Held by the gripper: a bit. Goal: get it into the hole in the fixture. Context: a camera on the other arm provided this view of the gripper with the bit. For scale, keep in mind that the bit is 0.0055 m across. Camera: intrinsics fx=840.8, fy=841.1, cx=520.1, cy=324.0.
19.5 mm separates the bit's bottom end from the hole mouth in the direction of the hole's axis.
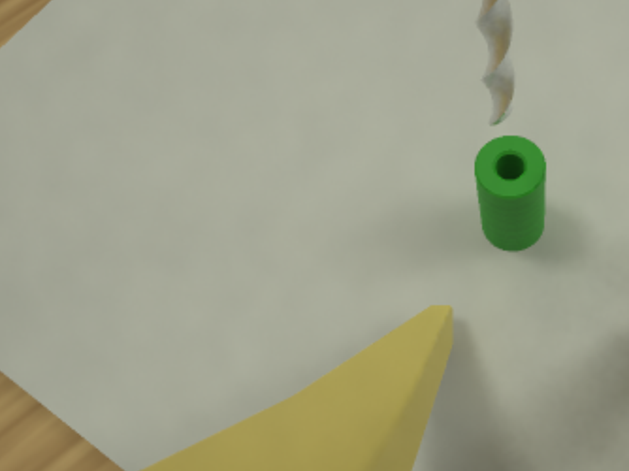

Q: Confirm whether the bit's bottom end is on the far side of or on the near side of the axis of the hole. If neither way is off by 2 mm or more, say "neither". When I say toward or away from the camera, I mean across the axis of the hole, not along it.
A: neither
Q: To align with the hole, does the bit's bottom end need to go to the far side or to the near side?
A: far side
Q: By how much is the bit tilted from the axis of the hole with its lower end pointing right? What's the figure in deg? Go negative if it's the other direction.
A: 0
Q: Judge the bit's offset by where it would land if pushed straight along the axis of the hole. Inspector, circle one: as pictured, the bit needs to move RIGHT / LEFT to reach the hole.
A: Right
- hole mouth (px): (510, 165)
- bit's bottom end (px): (500, 114)
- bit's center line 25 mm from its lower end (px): (493, 19)
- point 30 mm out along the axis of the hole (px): (505, 73)
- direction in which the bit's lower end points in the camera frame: [0.02, 0.32, 0.95]
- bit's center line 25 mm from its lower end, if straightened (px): (494, 18)
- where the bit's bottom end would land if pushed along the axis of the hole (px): (504, 170)
